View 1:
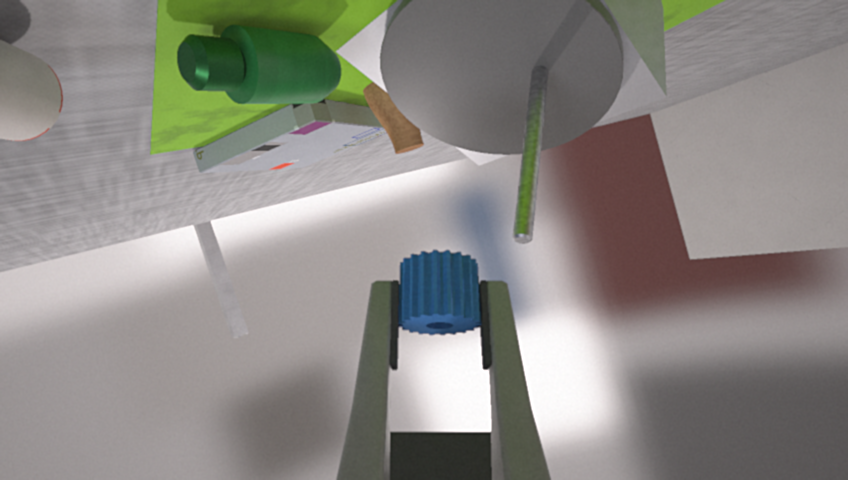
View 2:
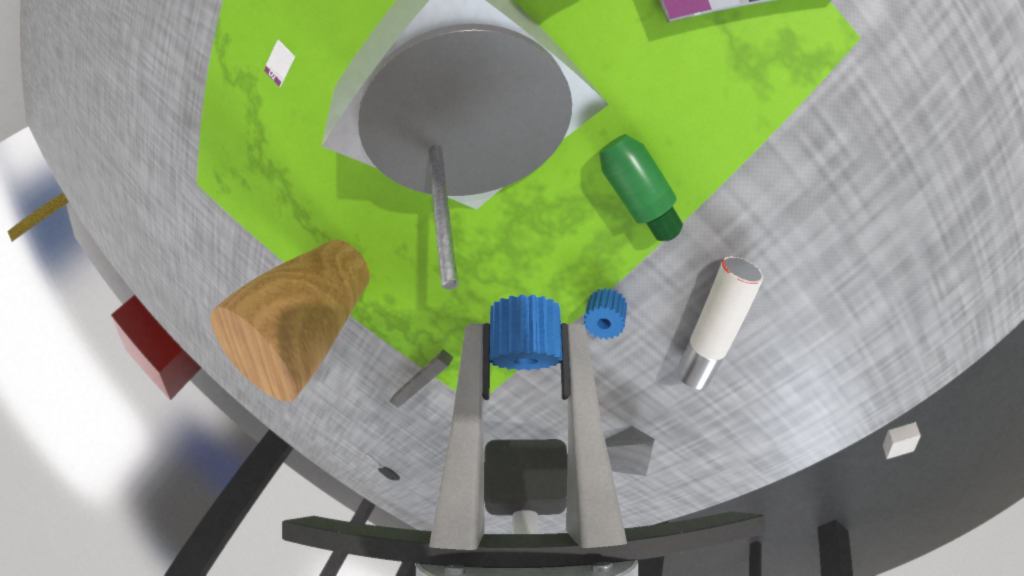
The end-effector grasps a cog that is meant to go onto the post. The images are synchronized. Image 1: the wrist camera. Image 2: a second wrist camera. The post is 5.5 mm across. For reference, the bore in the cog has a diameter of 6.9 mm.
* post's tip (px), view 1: (522, 240)
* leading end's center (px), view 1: (438, 265)
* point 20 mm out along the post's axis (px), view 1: (514, 310)
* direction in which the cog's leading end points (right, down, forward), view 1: [0.00, -0.90, 0.43]
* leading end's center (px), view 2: (525, 308)
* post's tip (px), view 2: (450, 286)
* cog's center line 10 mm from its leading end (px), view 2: (525, 340)
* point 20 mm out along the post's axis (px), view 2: (458, 347)
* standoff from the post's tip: 11.4 mm
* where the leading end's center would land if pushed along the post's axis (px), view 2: (517, 275)
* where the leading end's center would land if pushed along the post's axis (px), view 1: (445, 227)
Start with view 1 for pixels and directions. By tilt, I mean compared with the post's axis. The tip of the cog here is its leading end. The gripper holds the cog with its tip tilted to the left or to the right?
The tip is tilted to the left.
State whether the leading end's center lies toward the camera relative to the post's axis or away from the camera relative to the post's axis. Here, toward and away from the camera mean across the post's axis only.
toward
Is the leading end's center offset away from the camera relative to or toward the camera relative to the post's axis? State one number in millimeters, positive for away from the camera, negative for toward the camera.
-1.5
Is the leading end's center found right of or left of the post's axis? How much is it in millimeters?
21.2 mm left
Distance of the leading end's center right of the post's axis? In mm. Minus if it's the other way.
-21.2
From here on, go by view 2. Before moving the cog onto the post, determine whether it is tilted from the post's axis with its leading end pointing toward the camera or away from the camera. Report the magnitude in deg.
1° toward
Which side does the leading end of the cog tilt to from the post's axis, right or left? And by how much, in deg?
10° right
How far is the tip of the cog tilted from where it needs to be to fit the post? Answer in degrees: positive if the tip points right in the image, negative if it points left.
+10°
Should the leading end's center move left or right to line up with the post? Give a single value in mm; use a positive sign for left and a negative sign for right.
21.2
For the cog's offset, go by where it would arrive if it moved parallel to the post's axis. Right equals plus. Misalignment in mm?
21.2 mm
